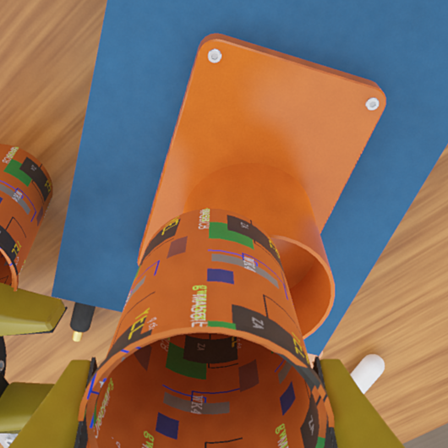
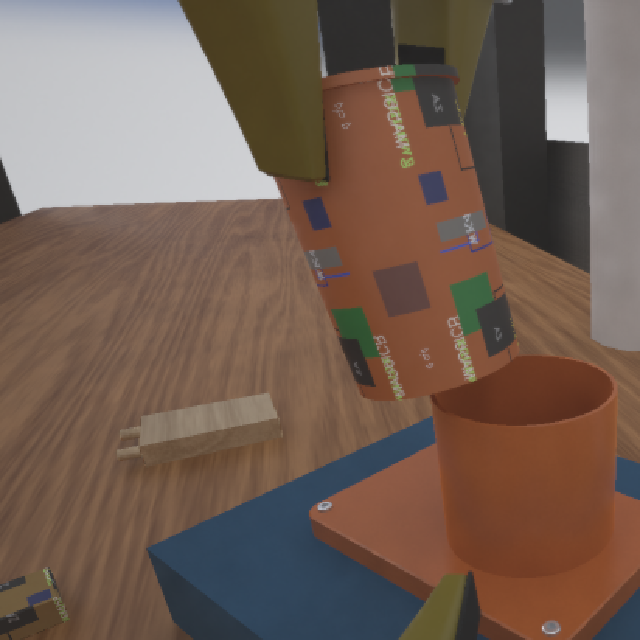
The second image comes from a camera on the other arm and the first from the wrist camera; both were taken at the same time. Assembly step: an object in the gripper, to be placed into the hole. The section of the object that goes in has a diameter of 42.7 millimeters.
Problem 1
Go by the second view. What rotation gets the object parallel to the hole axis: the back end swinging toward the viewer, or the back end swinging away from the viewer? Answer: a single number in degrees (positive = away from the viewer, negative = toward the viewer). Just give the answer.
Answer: -4.9
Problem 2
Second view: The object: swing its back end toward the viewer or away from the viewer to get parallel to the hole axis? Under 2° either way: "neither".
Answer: Toward
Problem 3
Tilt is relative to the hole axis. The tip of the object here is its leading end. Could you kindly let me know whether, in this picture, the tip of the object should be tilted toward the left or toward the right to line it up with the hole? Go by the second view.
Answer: The tip should be tilted toward the left.
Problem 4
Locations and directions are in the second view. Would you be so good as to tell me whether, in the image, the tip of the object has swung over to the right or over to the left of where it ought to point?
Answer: It has swung 11.5° over to the right.
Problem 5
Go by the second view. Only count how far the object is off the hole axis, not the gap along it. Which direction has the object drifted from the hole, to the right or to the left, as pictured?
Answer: It has drifted to the left.
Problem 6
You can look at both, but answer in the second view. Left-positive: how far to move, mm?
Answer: -22.4 mm
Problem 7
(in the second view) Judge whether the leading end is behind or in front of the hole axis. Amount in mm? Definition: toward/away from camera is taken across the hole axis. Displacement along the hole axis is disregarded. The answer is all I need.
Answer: 4.9 mm in front
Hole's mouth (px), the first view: (255, 298)
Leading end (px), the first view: (211, 274)
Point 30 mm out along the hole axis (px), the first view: (263, 368)
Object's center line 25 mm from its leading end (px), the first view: (209, 318)
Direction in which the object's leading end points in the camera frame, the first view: [0.03, -0.36, 0.93]
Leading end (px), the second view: (441, 367)
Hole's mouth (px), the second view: (525, 386)
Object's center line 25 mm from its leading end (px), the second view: (411, 274)
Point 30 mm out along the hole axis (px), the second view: (520, 281)
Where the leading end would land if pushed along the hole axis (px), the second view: (444, 398)
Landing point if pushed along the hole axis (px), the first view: (210, 256)
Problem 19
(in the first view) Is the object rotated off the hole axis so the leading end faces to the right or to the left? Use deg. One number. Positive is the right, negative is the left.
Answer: 0.3
